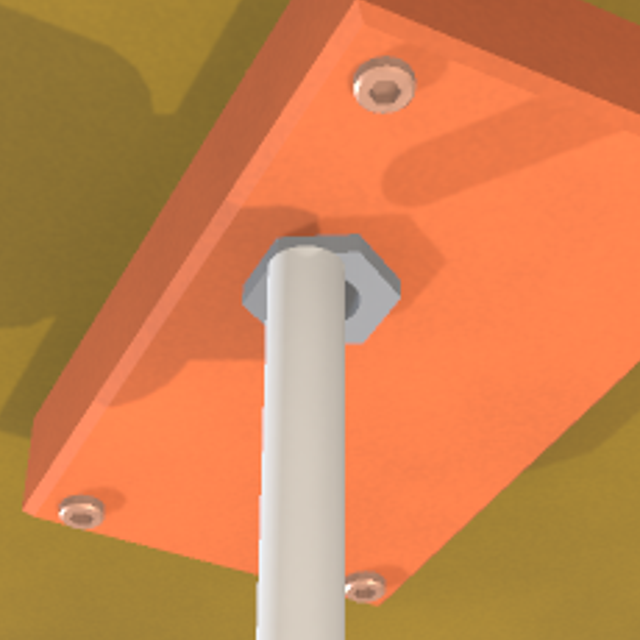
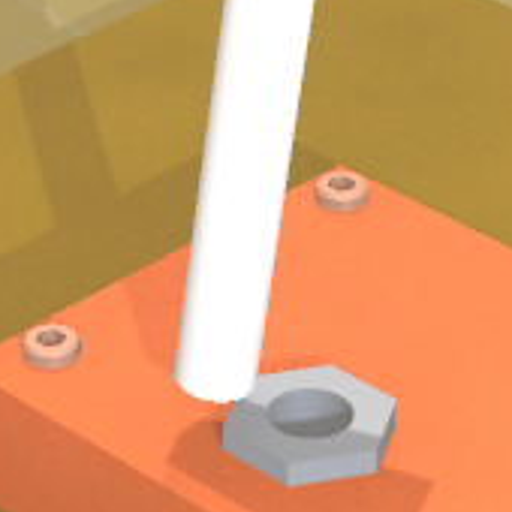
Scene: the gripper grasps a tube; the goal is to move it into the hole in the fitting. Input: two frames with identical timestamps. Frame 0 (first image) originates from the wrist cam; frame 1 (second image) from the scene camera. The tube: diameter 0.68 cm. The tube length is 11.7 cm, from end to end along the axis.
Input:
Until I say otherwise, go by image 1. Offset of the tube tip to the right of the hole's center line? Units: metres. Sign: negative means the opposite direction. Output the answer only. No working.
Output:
-0.0013
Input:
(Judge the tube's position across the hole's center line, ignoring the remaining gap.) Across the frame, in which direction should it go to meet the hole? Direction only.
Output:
right
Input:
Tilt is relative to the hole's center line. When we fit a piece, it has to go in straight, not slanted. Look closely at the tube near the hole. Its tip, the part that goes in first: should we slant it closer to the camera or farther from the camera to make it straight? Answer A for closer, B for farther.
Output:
B
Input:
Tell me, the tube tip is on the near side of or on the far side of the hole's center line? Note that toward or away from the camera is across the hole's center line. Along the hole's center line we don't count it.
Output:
near side
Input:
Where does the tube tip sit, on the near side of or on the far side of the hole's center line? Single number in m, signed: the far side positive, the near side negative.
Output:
-0.0078
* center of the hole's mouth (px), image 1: (321, 300)
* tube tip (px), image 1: (306, 268)
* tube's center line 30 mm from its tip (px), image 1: (301, 582)
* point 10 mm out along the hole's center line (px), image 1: (323, 384)
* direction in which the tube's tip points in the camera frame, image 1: [0.02, -0.85, 0.52]
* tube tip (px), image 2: (215, 376)
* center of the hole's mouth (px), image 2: (310, 413)
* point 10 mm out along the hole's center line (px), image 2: (310, 311)
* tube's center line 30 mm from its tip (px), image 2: (259, 71)
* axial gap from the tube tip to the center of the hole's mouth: 0.0030 m
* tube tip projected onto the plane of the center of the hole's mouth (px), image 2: (215, 406)
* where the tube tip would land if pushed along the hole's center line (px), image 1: (306, 243)
